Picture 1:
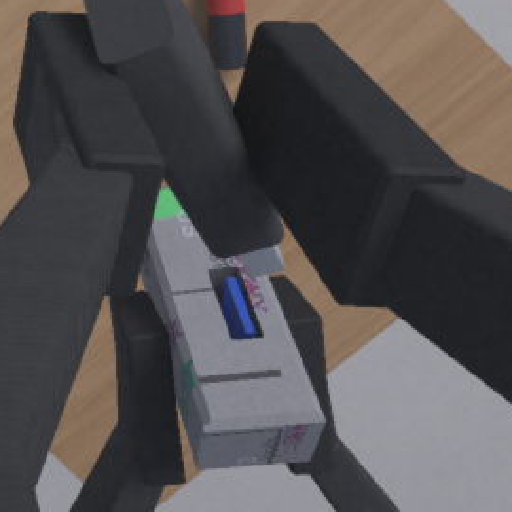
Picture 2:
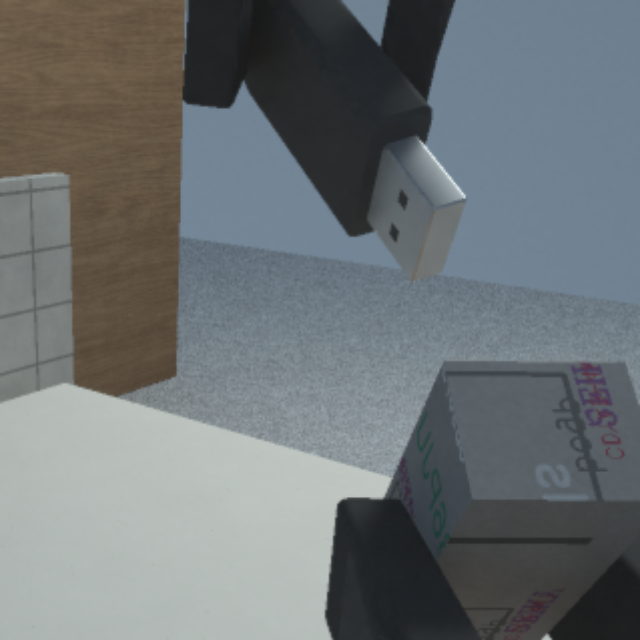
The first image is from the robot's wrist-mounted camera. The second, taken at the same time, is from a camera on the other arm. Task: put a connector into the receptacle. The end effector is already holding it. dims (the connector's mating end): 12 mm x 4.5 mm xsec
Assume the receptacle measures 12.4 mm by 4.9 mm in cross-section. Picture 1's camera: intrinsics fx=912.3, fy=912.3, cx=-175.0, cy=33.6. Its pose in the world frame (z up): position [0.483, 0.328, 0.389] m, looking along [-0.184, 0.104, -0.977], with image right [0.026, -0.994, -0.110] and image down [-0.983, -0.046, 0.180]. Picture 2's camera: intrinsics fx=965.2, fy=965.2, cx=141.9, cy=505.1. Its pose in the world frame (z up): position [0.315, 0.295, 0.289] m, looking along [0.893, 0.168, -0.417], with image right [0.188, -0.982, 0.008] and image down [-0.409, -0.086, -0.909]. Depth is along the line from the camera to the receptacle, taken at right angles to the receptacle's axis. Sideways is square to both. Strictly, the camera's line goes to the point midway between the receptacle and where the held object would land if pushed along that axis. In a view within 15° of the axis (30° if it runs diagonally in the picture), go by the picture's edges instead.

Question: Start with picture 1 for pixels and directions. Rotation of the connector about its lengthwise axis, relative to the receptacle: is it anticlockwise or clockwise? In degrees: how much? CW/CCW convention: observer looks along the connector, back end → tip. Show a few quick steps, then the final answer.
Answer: Across its tip, its midline runs from [237, 239] to [272, 229]
Matched to the receptacle, that would run from [237, 239] to [271, 229]
So it's rolled about 2° clockwise
Final answer: Clockwise, 2 degrees
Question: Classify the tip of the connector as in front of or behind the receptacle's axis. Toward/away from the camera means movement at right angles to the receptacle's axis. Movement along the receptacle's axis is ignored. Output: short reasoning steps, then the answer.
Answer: Picture 1: tip at [254, 234], receptacle at [234, 302]
Picture 2: tip at [438, 242], receptacle at [484, 464]
Let g be the gap along the axis, d the offset away from picture 1's camera, and s the offset to the right in picture 1
s ≈ 0.7 mm
In picture 1 it looks 9.3 mm out along the axis: 0.5 g + 0.86 d = 9.3
In picture 2 it looks 26.9 mm out along the axis: 0.86 g - 0.52 d + 0.03 s = 26.9
Solving: g = 28.0 mm, d = -5.4 mm
Final answer: In front
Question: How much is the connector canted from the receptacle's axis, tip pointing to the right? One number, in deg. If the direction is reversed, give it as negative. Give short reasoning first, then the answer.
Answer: Tip at [254, 234]
30 mm back along its center line: [184, 108]
If it were straight, that would be at [287, 83]
The difference has a component of 94.7 px to the left
At about 9.84 px/mm, that's 94.7 / 9.84 = 9.6 mm
Its back end leans asin(9.6 / 30) = 19° that way, so its tip points to the right
Final answer: 19
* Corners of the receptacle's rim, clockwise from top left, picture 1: [206, 269], [238, 266], [264, 337], [231, 341]
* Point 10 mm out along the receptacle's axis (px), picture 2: [468, 391]
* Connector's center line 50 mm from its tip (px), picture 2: [261, 9]
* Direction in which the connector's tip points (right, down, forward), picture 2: [0.36, 0.80, -0.48]
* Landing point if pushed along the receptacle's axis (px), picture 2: [482, 436]
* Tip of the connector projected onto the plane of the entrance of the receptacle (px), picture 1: [232, 335]
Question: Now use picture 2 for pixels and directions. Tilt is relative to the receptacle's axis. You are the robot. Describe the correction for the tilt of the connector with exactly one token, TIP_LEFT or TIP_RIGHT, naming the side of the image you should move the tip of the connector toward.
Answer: TIP_LEFT
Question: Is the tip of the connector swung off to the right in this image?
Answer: Yes.
